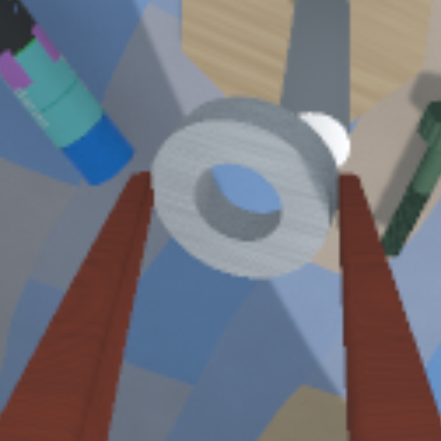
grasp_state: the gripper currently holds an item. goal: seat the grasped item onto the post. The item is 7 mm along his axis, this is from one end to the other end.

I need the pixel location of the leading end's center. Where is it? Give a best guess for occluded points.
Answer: (253, 176)
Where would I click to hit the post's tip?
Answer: (311, 145)
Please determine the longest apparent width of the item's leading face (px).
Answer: 179 px
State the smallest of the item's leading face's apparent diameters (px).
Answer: 142 px
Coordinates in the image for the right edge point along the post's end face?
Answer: (349, 150)
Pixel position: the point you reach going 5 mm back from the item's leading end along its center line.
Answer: (241, 195)
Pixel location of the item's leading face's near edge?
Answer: (261, 98)
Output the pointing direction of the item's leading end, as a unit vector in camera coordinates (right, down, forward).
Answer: [0.26, -0.41, 0.87]
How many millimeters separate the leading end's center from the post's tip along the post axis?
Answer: 15 mm
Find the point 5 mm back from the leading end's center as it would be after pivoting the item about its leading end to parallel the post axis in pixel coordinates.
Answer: (249, 196)
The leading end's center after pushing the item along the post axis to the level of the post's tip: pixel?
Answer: (263, 120)
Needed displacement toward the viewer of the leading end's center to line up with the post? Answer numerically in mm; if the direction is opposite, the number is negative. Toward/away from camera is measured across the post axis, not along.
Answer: -3
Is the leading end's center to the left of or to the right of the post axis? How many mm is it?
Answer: left, 8 mm
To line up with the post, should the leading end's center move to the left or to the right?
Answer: right
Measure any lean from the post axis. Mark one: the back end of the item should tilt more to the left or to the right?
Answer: right
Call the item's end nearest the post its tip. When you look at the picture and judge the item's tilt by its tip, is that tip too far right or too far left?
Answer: The tip is too far right.
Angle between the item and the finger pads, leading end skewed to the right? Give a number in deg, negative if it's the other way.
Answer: 15
